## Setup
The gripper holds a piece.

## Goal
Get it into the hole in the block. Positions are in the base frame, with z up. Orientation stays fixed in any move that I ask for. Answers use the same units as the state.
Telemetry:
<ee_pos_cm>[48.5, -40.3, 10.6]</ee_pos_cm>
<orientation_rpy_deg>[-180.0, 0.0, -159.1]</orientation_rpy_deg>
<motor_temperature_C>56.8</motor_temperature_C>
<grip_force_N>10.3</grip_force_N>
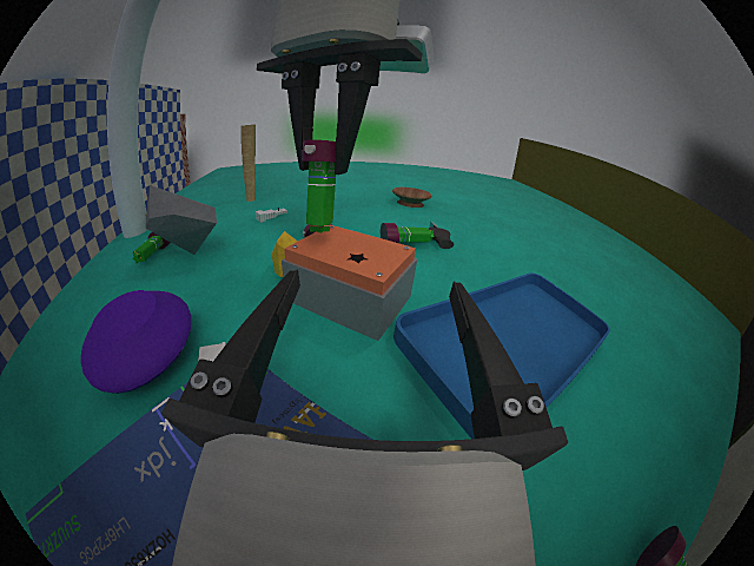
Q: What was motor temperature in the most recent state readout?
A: 56.8 C
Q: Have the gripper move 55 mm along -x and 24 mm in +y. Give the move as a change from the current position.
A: [-5.5, 2.4, 0.0]
